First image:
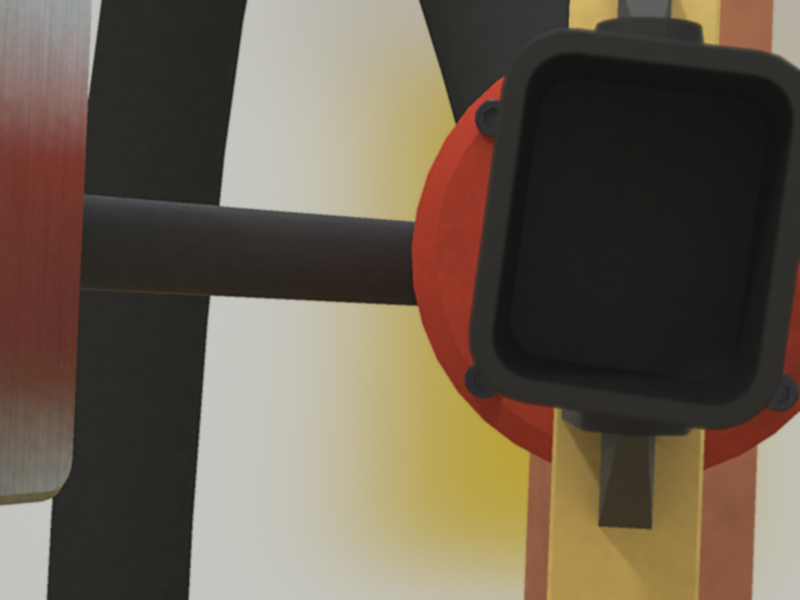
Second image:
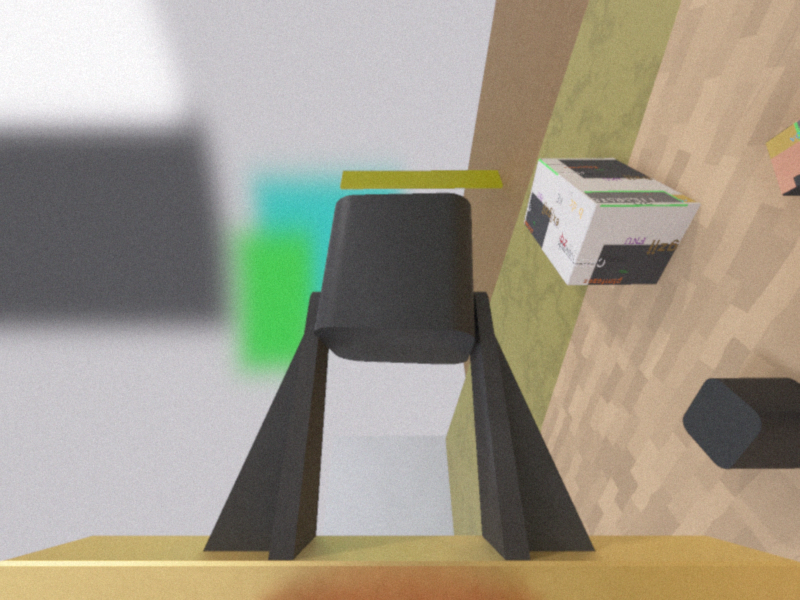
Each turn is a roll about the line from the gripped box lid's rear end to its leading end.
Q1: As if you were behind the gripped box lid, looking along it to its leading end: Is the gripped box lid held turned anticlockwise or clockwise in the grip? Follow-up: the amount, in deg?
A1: anticlockwise, 6 degrees
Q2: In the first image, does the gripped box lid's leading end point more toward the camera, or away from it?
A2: toward
